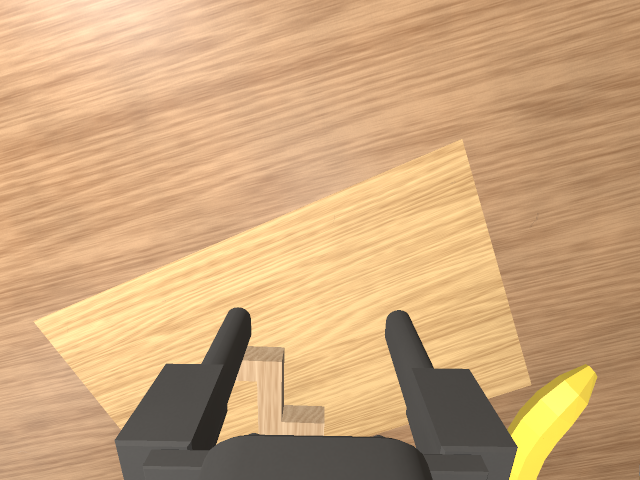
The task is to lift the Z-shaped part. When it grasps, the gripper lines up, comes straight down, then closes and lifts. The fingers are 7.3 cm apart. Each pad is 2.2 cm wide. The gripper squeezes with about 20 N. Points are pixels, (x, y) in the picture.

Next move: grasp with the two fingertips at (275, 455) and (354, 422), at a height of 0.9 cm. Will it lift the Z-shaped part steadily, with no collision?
No
